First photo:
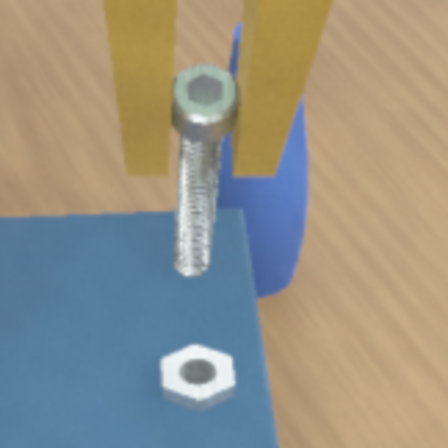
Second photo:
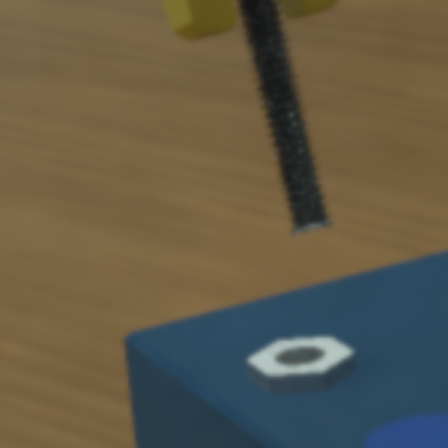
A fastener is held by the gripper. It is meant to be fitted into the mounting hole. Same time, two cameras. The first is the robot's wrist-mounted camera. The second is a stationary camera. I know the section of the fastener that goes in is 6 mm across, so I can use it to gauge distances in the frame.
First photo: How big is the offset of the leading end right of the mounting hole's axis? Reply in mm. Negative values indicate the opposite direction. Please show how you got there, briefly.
Leading end at (191, 261), mounting hole at (197, 371)
Gap along the axis ≈ 18.6 mm
Pushed straight in, it lands at (189, 349)
Its miss has a component of 8.5 px left
Scale that way ≈ 5.78 px/mm
Offset = 8.5 / 5.78 = 1.5 mm
=> -1.5
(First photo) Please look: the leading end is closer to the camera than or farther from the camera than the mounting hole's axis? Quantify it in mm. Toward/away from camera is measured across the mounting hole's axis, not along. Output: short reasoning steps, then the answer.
The first photo: leading end at (191, 261), mounting hole at (197, 371)
The second photo: leading end at (312, 229), mounting hole at (300, 355)
Let g be the gap along the axis, d the offset away from the first photo's camera, and s the offset to the right in the first photo
s ≈ -1.5 mm
In the first photo it looks 17.5 mm out along the axis: 0.74 g + 0.67 d = 17.5
In the second photo it looks 15.6 mm out along the axis: 0.94 g - 0.34 d - 0.11 s = 15.6
Solving: g = 18.5 mm, d = 5.7 mm
=> Farther, 5.7 mm
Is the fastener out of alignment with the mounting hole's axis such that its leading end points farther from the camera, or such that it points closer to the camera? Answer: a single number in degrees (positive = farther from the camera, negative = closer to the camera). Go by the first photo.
+20
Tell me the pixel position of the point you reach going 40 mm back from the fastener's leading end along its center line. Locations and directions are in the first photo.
(204, 94)
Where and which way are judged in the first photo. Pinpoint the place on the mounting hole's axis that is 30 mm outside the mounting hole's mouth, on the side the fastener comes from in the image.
(201, 223)
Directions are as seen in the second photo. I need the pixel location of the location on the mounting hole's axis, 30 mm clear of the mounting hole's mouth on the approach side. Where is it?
(278, 135)
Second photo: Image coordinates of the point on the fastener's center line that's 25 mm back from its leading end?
(266, 39)
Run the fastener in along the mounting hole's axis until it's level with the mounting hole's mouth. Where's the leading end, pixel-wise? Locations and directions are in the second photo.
(325, 366)
